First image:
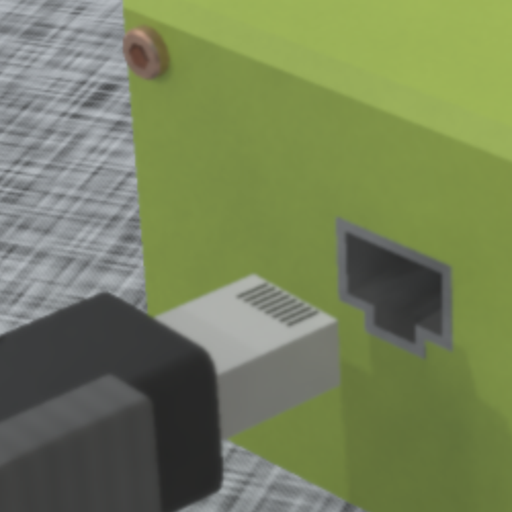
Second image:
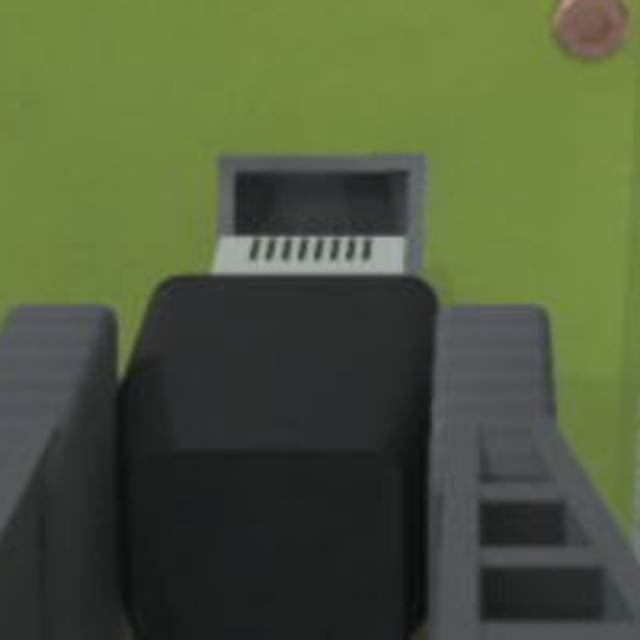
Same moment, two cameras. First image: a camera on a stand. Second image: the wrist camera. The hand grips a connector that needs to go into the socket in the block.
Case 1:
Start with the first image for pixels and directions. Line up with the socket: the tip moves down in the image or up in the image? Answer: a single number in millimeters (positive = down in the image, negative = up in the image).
1
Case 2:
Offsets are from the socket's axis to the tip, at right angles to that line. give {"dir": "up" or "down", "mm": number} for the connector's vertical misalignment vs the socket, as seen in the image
{"dir": "up", "mm": 1}
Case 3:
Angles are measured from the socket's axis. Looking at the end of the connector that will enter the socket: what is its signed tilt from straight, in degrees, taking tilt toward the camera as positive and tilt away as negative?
4°
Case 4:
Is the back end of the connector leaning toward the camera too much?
No
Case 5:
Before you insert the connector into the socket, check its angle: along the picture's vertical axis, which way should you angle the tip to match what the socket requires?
Up
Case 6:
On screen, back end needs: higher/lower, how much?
Lower, 5°
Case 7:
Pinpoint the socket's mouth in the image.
[393, 283]
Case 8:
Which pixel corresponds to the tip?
[298, 328]
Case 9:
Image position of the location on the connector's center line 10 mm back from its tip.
[210, 368]
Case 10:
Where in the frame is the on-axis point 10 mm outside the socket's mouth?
[320, 328]
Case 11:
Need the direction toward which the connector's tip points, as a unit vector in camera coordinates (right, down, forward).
[0.74, -0.35, 0.57]
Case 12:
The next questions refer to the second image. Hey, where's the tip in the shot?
[314, 285]
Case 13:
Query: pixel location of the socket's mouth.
[320, 218]
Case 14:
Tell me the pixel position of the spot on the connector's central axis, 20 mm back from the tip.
[289, 429]
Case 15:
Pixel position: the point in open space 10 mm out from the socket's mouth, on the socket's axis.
[329, 279]
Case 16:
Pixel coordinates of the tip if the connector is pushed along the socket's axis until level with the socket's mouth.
[305, 213]
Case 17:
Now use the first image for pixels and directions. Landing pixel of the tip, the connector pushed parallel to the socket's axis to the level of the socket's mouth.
[385, 276]
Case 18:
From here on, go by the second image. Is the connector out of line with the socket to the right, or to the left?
left
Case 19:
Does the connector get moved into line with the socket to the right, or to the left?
right
